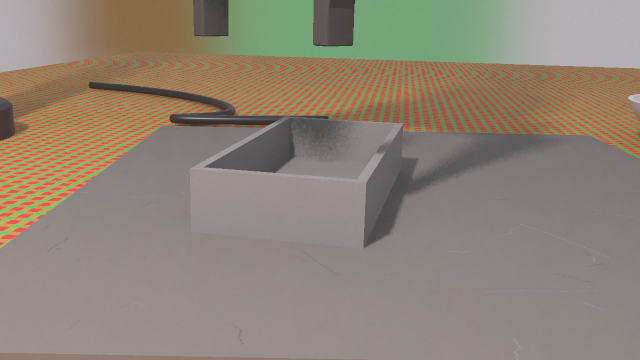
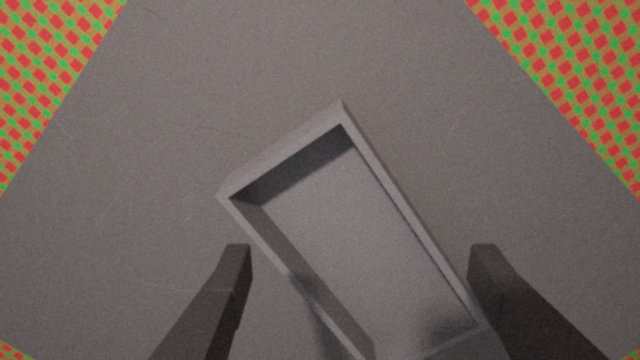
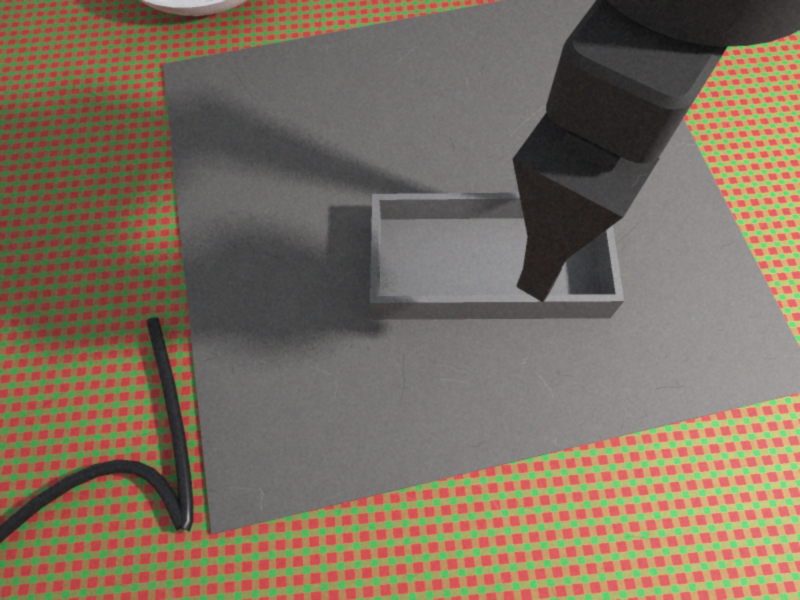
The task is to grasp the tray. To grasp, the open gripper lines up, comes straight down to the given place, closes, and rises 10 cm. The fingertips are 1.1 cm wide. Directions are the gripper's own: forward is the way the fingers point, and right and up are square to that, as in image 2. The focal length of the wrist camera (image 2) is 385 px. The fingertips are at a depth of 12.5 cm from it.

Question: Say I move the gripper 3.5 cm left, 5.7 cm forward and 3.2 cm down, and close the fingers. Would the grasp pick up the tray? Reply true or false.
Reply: true

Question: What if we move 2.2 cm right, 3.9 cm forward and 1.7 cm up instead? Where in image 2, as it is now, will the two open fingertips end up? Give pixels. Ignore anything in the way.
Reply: (321, 170) and (497, 169)

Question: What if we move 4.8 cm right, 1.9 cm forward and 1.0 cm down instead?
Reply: (388, 255) and (574, 255)
